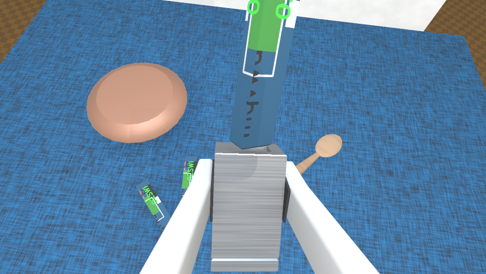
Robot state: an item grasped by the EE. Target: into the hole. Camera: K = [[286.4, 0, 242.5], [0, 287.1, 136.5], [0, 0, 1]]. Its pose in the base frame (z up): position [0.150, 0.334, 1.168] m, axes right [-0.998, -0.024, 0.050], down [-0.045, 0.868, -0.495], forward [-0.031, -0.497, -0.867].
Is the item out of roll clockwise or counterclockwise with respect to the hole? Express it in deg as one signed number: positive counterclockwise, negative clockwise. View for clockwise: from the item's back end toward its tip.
+31.8
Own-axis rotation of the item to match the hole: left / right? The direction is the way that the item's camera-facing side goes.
Left
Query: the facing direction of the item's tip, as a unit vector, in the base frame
[0.09, 0.62, -0.78]
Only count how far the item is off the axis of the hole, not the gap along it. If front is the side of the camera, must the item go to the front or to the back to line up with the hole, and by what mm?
To the back, 6.1 mm.
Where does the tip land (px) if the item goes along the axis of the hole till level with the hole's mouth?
(249, 151)
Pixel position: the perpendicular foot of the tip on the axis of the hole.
(249, 140)
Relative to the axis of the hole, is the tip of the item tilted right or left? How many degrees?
5.6° left
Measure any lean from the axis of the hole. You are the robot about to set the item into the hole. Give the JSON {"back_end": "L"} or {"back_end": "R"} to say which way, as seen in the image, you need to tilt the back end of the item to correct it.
{"back_end": "L"}
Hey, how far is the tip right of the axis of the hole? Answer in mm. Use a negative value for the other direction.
+0.6
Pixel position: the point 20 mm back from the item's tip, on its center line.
(258, 93)
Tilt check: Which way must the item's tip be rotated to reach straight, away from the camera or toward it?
The tip must be rotated 10.8° toward the camera.
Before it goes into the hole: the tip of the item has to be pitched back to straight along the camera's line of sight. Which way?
Toward the lens
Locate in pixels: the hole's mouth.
(248, 147)
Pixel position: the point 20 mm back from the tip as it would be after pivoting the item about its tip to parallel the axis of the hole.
(253, 91)
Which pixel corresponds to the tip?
(250, 144)
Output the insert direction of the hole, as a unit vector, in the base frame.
[0.00, 0.76, -0.64]
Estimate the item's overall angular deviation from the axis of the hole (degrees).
12.2
